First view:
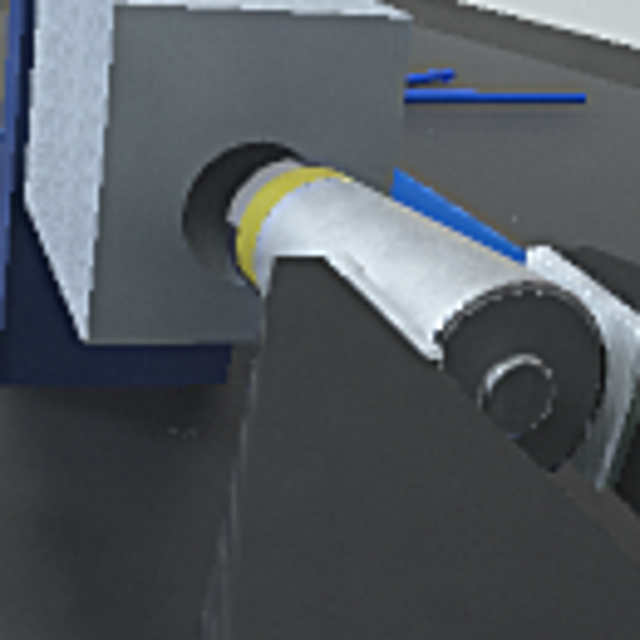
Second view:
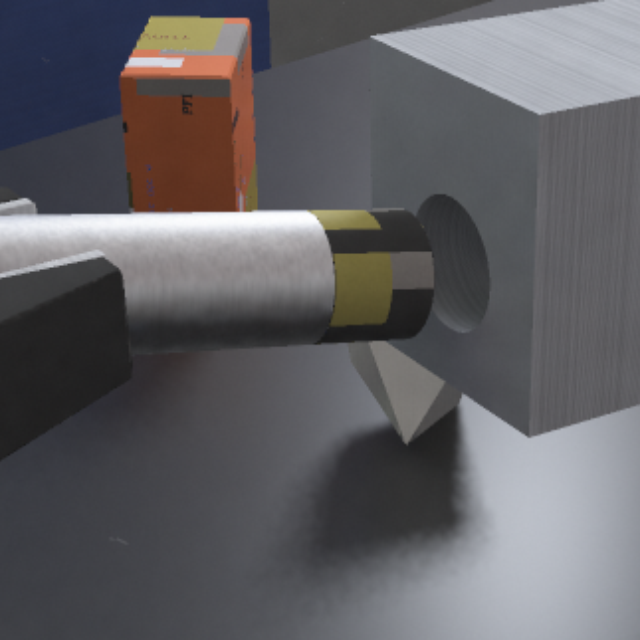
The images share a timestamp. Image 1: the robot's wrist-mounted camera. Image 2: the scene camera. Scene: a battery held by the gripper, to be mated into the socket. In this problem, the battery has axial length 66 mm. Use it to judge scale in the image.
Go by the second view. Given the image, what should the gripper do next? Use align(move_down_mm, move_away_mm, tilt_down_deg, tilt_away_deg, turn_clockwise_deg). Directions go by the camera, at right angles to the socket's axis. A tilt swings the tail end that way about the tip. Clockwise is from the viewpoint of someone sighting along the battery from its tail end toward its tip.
align(0.0, 2.5, 10, -1, 0)
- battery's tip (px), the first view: (292, 228)
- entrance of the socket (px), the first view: (253, 213)
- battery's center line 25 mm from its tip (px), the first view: (354, 274)
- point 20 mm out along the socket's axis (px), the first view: (304, 267)
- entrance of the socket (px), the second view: (450, 263)
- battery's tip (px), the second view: (405, 274)
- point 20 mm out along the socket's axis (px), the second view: (330, 291)
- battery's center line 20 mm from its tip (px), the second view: (274, 279)
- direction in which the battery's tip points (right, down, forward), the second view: [0.84, -0.09, 0.53]
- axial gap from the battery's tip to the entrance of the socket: 9.1 mm
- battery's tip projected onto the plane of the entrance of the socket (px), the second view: (459, 261)
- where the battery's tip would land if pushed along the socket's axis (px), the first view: (269, 206)
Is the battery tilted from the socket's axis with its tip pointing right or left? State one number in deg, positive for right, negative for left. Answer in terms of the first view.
5
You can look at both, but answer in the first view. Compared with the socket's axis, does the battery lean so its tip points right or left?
right
